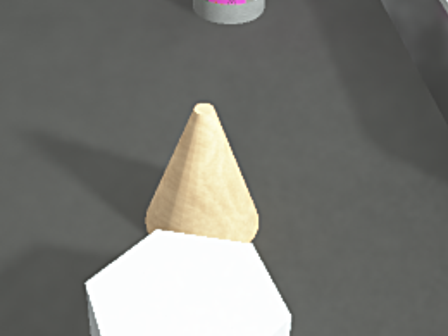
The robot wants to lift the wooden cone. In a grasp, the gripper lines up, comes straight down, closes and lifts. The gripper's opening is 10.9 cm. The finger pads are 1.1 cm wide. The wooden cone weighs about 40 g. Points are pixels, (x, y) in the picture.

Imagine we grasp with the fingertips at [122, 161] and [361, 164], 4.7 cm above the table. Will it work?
No
